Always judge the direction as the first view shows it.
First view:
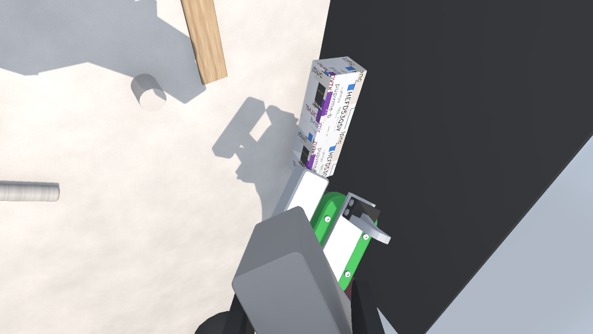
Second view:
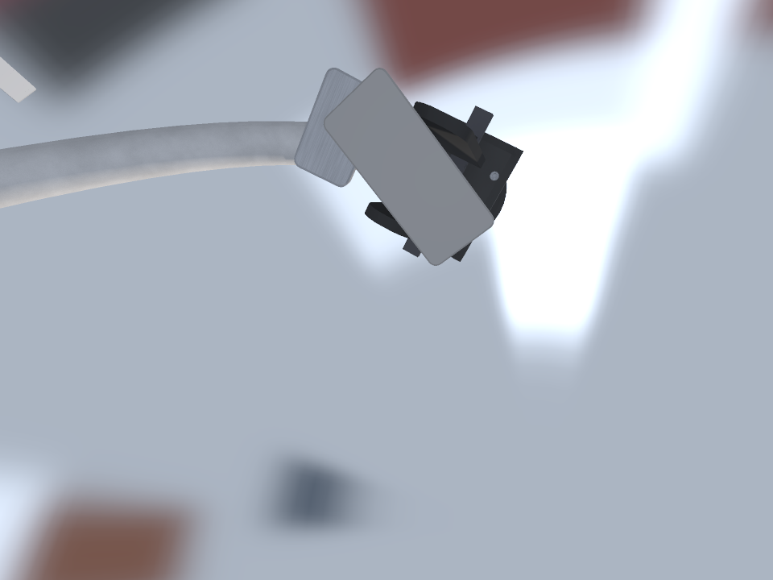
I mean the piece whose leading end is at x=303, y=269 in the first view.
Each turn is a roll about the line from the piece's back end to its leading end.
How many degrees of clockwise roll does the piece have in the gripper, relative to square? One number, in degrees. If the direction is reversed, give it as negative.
-24.8
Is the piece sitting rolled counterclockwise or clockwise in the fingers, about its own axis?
counterclockwise
